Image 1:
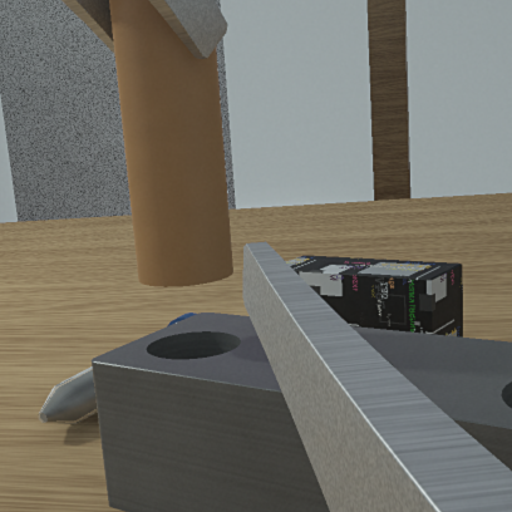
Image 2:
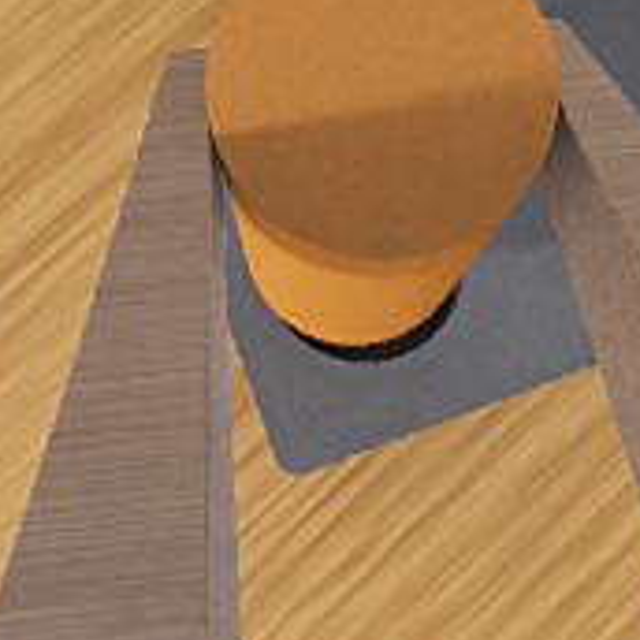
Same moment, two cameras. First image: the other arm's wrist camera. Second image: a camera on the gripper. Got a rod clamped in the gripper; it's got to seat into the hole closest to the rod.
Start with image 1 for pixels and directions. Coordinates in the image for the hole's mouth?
[193, 344]

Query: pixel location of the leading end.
[185, 275]

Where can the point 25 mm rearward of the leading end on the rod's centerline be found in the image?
[178, 198]

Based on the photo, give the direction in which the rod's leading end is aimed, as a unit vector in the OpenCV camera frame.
[0.10, 0.96, 0.25]

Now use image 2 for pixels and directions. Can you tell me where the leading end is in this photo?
[354, 234]

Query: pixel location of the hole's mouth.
[365, 261]

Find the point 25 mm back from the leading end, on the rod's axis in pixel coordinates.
[360, 206]

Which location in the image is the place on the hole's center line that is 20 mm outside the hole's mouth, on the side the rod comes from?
[370, 243]

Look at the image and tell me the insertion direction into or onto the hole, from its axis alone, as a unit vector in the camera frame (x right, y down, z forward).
[-0.06, 0.18, 0.98]

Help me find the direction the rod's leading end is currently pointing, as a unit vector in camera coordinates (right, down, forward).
[-0.06, 0.18, 0.98]

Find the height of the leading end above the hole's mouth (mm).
22.7

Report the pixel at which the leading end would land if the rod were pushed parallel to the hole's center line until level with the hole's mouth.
[350, 255]

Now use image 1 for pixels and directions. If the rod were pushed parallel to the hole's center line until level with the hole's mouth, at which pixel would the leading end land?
[191, 342]

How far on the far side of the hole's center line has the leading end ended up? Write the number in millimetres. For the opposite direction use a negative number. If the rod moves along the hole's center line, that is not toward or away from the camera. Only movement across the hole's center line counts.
2.4

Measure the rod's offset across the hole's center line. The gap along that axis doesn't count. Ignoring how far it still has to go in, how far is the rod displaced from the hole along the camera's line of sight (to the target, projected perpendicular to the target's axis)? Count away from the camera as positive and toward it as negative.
+2.4 mm

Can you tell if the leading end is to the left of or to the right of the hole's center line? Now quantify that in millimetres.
0.4 mm left

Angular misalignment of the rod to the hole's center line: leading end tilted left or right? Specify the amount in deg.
0°
